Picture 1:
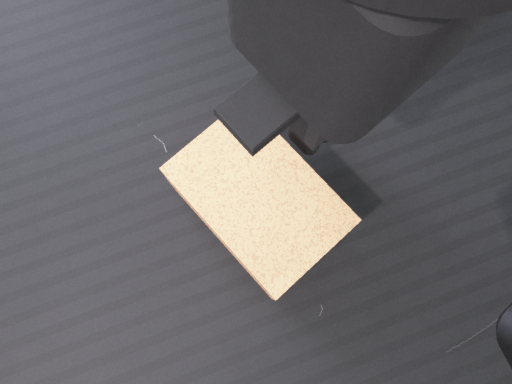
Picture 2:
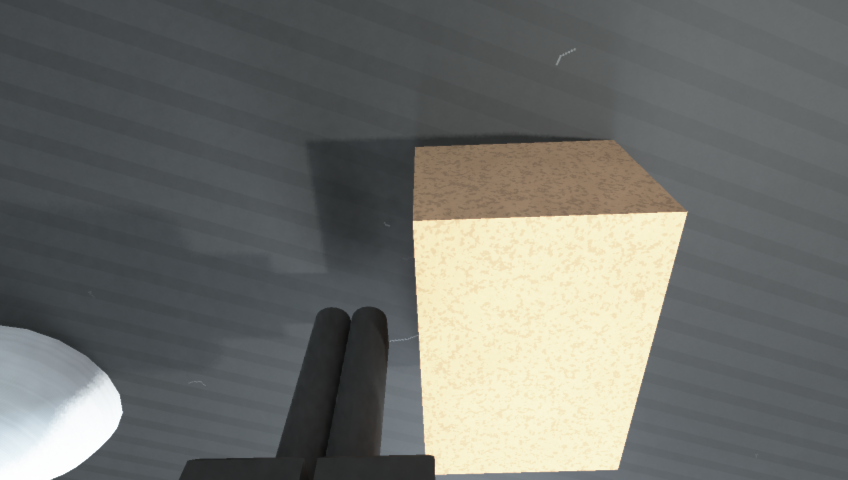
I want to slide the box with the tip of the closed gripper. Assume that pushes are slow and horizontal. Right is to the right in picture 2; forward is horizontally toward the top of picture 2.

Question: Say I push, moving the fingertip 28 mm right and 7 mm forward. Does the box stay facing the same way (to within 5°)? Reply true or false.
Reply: true

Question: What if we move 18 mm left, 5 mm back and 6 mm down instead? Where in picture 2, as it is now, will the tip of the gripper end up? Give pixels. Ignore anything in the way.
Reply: (291, 334)

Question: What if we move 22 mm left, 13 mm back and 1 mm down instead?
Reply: (275, 366)

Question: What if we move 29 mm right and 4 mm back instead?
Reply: (466, 343)

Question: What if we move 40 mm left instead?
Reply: (198, 333)
